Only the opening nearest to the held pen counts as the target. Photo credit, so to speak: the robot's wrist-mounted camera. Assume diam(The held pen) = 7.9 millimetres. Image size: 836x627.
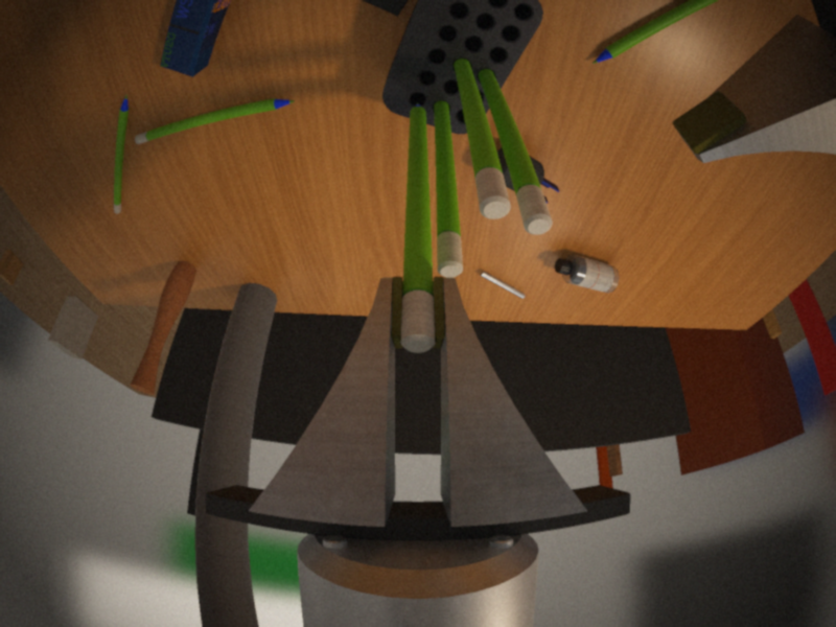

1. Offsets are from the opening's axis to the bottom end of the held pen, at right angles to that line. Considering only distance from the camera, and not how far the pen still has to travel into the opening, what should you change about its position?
Move it closer to the camera
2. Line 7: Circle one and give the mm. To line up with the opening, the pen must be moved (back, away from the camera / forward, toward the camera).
Forward, toward the camera, 2 mm
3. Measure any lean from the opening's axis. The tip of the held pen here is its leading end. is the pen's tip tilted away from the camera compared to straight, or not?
yes
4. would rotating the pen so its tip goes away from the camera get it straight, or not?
no
